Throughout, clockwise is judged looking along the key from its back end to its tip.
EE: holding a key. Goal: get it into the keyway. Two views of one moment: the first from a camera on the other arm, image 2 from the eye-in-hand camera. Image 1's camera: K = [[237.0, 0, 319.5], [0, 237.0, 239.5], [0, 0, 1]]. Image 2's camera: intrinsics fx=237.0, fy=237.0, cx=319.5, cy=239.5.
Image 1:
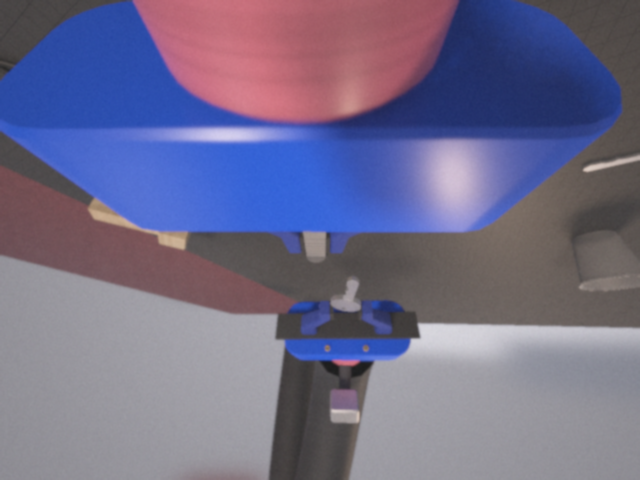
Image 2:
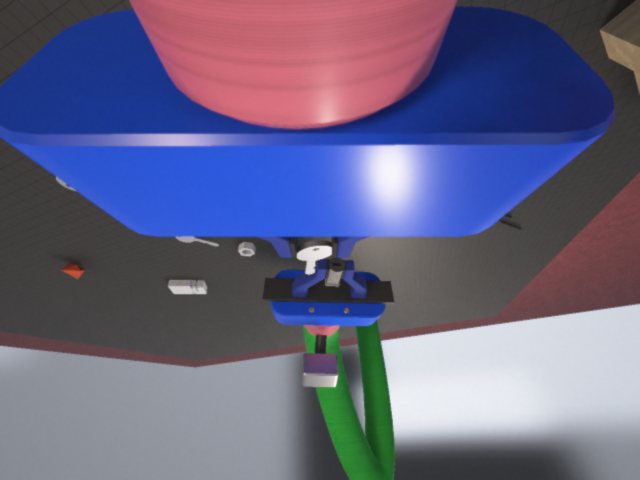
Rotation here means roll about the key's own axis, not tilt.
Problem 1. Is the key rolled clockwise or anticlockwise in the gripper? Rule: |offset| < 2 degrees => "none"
anticlockwise

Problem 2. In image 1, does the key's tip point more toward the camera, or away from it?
toward

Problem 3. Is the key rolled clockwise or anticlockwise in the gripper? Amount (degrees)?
9.7 degrees anticlockwise

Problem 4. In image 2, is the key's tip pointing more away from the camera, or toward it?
away
